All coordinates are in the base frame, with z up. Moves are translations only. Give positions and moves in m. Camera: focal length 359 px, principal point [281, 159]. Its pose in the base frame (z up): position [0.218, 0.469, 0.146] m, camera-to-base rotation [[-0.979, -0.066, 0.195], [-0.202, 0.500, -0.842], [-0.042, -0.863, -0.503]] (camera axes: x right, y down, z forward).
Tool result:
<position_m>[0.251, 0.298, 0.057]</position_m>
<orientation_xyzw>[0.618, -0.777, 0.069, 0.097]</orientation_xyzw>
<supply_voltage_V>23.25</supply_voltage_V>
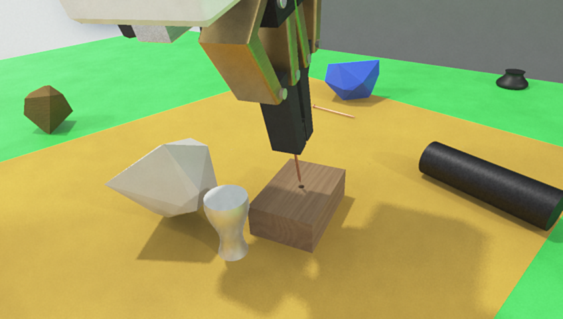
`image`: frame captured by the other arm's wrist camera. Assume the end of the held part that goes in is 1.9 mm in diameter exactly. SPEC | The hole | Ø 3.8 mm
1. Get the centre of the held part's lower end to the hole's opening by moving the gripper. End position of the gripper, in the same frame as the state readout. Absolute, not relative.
[0.251, 0.296, 0.053]
